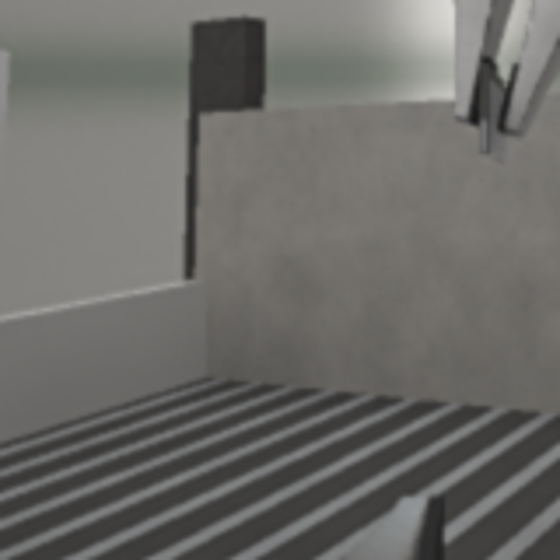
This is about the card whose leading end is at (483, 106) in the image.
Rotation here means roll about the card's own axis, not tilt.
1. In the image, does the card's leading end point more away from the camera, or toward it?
toward

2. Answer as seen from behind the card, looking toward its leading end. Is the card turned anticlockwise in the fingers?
no
